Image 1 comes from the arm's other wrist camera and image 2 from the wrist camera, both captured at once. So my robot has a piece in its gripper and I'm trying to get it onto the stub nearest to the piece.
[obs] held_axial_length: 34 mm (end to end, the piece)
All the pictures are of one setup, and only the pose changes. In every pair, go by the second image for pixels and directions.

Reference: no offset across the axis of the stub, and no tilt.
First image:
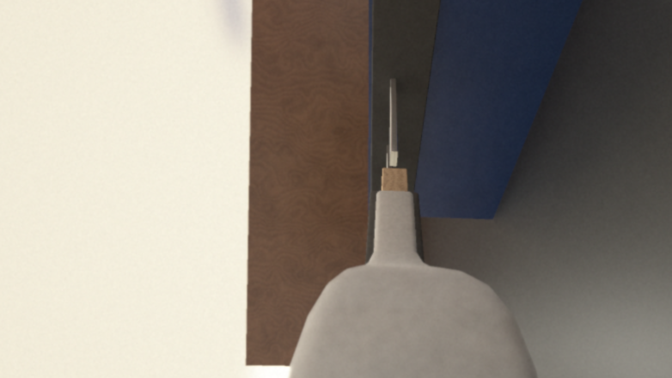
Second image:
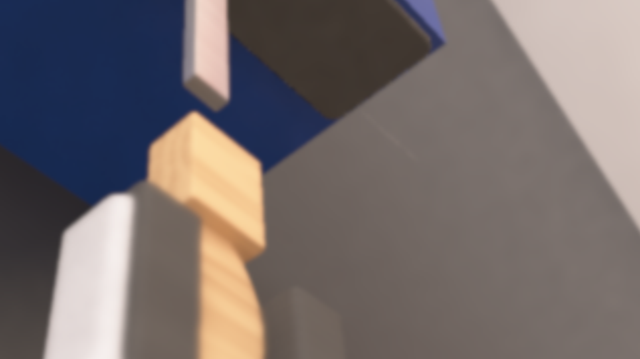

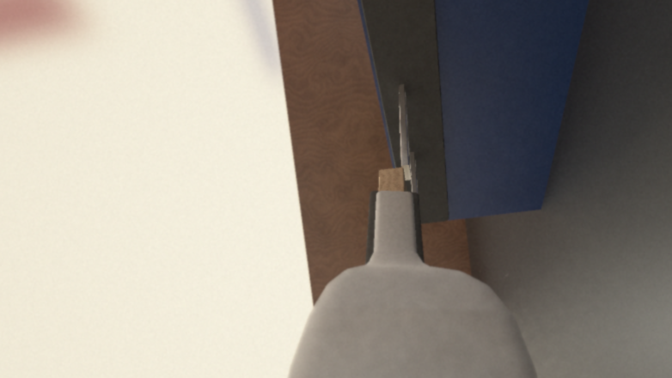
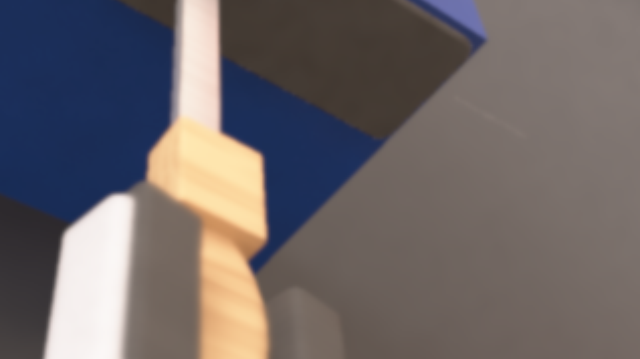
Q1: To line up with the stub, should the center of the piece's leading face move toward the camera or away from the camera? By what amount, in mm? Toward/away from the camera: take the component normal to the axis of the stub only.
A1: away, 4 mm

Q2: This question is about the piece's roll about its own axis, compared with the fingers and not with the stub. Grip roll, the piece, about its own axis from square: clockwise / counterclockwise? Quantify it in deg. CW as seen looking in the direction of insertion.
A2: counterclockwise, 11°

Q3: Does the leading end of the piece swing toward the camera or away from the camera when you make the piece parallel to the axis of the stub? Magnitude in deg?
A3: 0°

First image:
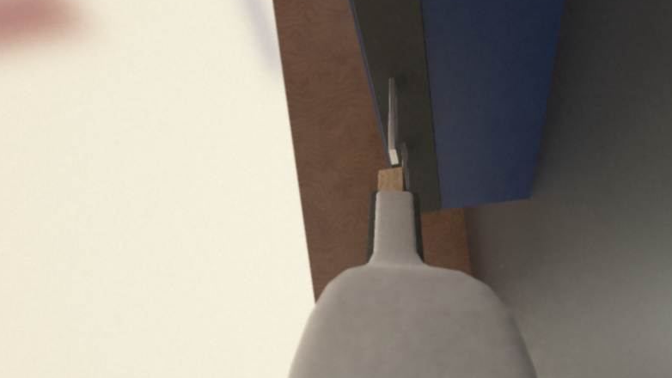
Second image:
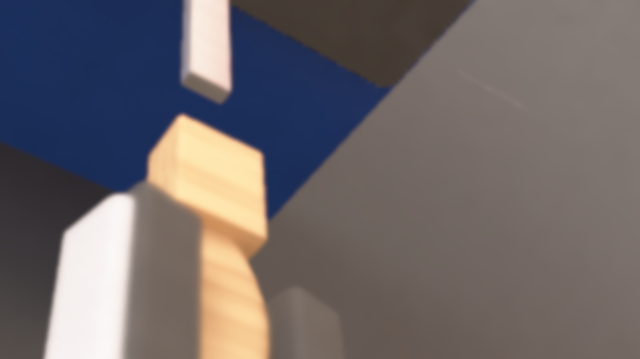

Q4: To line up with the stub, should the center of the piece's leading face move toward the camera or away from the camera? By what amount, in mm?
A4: 0 mm

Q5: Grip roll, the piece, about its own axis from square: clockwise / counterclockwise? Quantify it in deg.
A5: counterclockwise, 13°

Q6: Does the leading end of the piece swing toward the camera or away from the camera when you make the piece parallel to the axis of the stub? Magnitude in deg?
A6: 0°

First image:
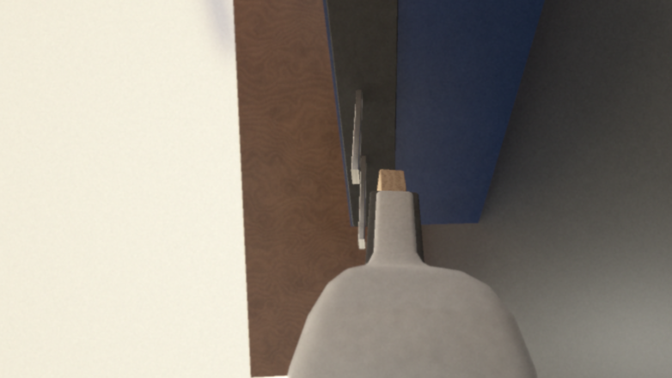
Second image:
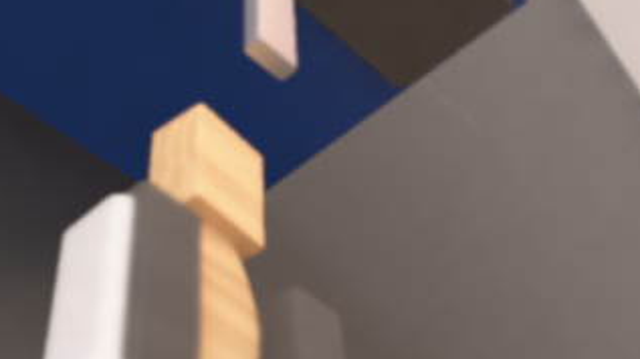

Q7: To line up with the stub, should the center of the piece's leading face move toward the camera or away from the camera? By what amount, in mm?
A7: toward, 8 mm

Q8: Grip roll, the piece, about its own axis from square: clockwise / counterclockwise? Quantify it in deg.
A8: clockwise, 4°

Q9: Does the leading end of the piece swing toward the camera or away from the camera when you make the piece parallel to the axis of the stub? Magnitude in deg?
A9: away, 2°
